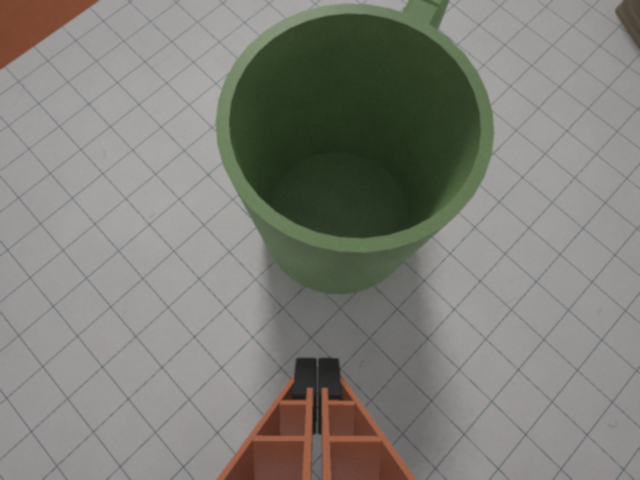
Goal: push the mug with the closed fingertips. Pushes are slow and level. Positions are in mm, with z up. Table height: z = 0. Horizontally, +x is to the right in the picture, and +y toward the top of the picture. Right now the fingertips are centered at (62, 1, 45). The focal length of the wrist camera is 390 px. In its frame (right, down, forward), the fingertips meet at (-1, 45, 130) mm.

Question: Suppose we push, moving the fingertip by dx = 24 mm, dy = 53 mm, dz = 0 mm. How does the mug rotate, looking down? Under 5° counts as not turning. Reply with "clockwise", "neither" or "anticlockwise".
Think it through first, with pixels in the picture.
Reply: The push goes from (317, 376) to (383, 224).
In the picture, it goes mostly up.
The center of mass is at (349, 175). Projected to the push's height, it's at (351, 169).
The push's line passes right of the center of mass.
Pushing up, right of the center of mass, turns it counterclockwise.
Answer: anticlockwise
